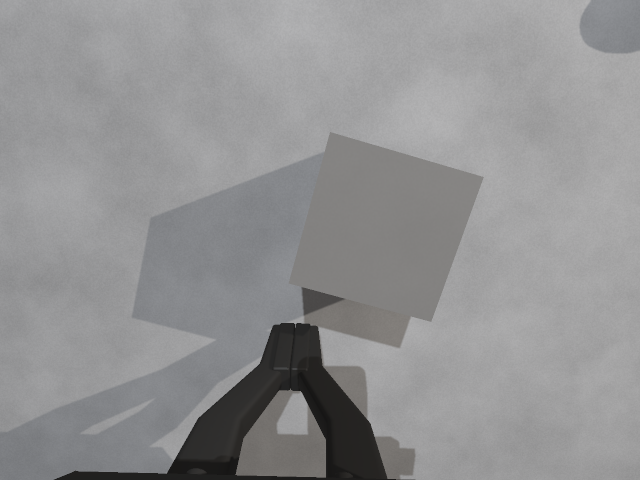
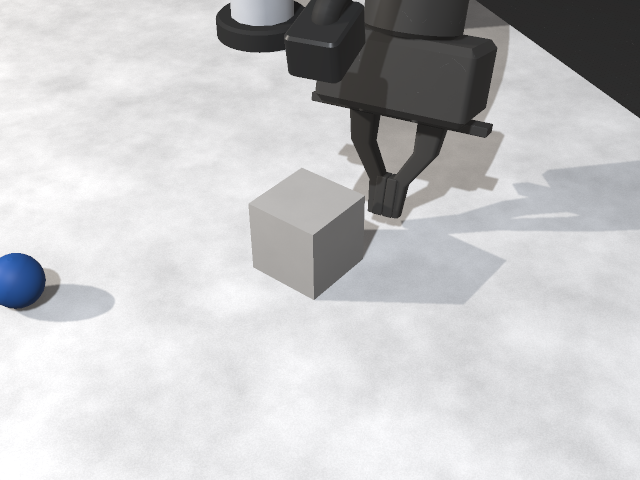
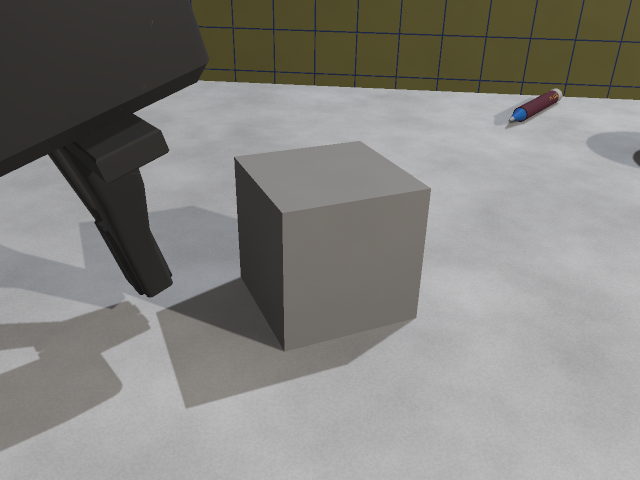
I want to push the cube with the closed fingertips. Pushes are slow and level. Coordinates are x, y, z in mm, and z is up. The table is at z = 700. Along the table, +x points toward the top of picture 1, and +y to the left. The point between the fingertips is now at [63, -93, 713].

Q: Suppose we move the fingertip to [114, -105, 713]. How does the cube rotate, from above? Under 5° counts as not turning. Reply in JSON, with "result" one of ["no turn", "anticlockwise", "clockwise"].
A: {"result": "clockwise"}

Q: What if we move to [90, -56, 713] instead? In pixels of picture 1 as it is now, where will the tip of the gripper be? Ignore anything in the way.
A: [213, 279]
